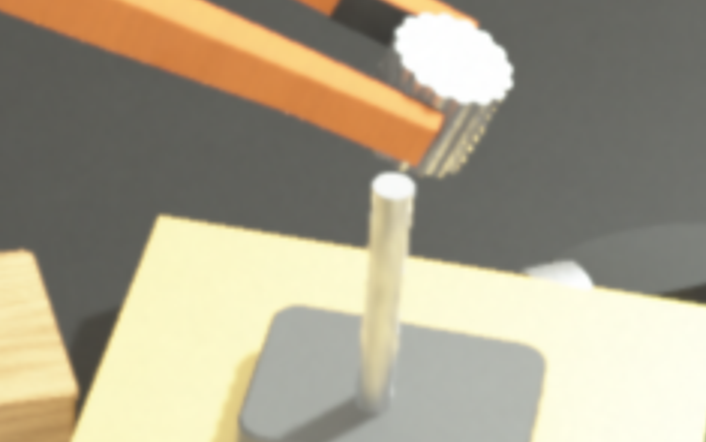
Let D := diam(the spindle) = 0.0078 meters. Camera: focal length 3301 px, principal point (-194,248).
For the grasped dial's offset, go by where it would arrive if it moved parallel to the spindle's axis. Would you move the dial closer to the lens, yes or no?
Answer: No

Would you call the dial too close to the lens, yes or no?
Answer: Yes

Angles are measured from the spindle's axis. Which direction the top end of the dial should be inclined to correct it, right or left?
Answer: It should be inclined to the left.

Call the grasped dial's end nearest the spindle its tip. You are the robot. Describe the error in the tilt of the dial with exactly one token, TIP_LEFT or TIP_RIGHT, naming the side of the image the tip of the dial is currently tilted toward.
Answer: TIP_LEFT

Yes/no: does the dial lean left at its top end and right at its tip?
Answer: no

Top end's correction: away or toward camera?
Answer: away

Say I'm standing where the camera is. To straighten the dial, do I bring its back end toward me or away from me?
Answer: Away

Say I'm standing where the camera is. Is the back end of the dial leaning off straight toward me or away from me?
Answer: Toward

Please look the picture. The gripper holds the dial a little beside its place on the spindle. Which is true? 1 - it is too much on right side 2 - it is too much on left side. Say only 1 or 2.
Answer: 1
